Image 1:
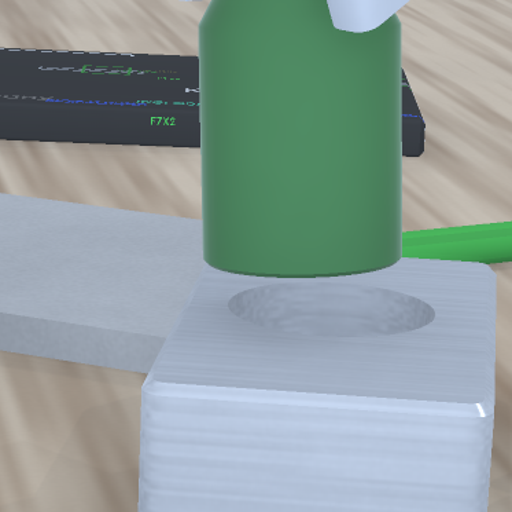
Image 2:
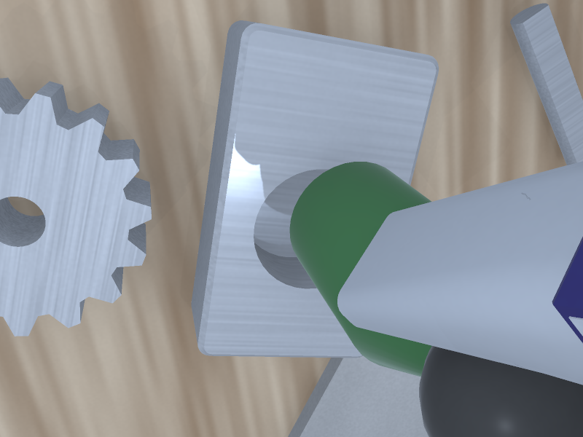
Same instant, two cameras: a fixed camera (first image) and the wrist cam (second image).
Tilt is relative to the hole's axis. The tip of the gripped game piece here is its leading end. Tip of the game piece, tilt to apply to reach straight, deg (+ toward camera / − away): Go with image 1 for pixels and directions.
-3°

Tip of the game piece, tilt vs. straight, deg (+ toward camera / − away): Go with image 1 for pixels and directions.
3°

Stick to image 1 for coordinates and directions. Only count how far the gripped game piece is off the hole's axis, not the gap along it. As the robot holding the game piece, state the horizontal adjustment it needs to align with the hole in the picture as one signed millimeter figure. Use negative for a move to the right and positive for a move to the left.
-3.7 mm

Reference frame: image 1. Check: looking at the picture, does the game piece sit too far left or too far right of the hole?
Too far left

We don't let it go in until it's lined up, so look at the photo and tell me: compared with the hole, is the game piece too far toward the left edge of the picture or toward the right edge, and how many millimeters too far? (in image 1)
Toward the left edge, 3.7 mm

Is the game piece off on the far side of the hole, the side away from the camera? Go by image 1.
No

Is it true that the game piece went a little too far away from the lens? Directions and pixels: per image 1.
No

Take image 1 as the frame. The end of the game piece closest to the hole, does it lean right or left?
It leans right.
